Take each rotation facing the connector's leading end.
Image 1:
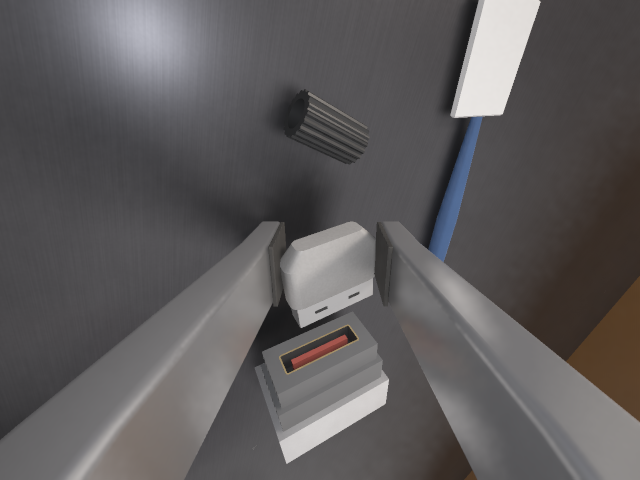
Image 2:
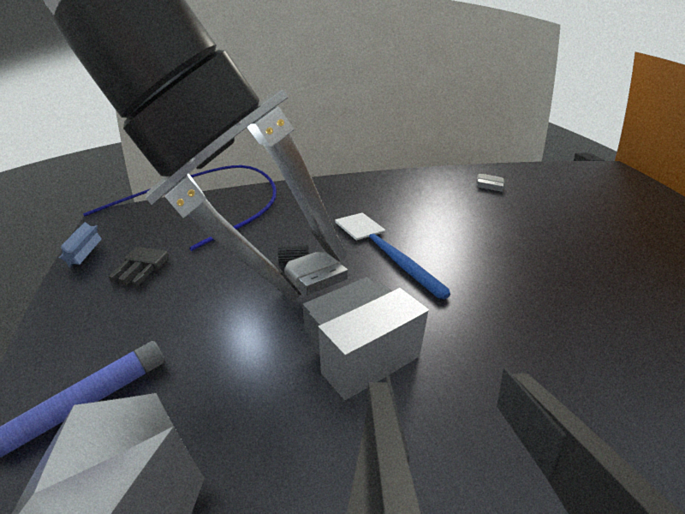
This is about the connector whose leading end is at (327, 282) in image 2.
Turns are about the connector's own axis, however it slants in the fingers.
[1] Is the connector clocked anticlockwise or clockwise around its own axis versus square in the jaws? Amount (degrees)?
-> Clockwise, 29 degrees
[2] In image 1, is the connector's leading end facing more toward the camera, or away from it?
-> Away
